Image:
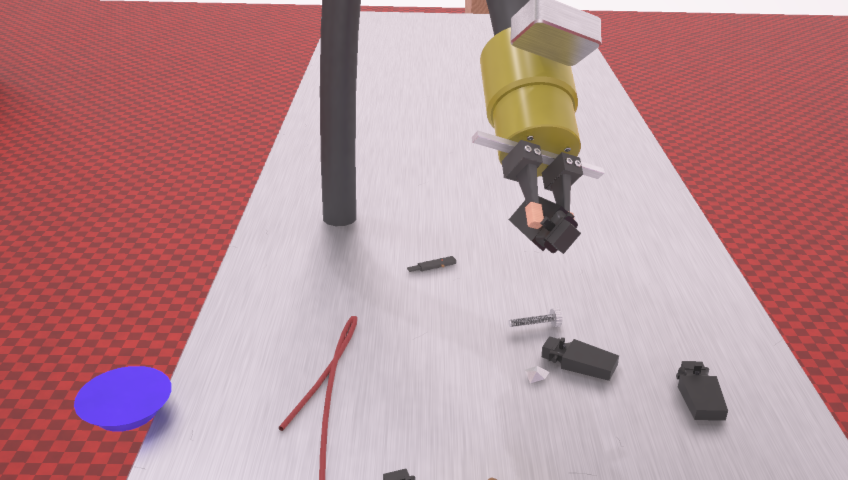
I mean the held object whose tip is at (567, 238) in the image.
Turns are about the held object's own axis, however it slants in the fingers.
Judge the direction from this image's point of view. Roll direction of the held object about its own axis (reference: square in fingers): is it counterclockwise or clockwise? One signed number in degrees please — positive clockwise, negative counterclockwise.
+24
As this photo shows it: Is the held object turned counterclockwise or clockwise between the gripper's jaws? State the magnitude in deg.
24 degrees clockwise
